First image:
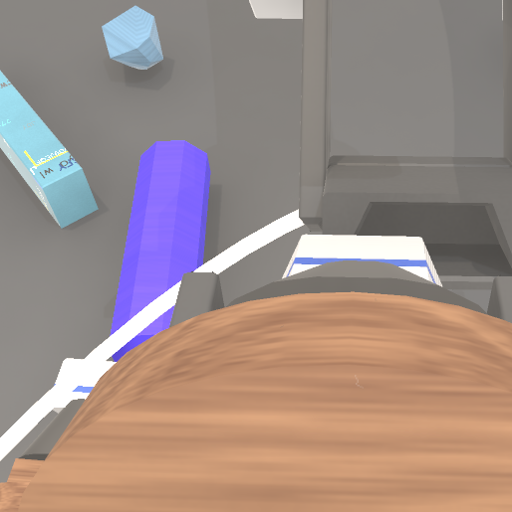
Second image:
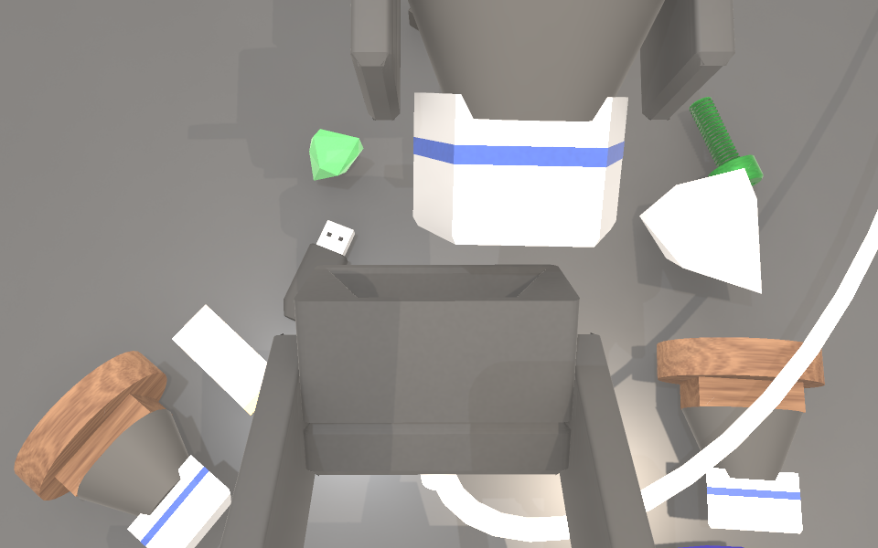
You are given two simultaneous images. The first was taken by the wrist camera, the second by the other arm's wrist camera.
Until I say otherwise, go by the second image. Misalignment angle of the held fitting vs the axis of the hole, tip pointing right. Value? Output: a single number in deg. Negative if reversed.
-1.2
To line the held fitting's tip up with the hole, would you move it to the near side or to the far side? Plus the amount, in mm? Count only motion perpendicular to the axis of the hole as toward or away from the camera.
3 mm to the near side
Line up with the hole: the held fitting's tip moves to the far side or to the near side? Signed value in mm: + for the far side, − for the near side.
-3
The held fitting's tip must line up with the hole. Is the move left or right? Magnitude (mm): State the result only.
12 mm left
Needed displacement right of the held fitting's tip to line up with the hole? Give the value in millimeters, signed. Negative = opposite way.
-12
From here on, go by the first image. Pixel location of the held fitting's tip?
[361, 268]
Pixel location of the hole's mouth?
[429, 242]
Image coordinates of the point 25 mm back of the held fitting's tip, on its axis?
[357, 342]
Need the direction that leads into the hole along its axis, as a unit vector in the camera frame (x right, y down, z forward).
[0.00, -0.34, 0.94]
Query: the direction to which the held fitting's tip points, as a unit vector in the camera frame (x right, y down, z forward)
[0.02, -0.34, 0.94]
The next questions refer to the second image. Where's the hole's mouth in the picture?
[436, 281]
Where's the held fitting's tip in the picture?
[519, 236]
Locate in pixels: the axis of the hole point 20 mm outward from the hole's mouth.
[436, 139]
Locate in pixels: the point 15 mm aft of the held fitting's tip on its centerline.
[525, 130]
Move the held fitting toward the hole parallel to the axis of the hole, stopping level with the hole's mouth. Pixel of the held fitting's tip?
[517, 276]
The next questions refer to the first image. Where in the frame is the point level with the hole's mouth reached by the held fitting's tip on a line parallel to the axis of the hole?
[361, 255]
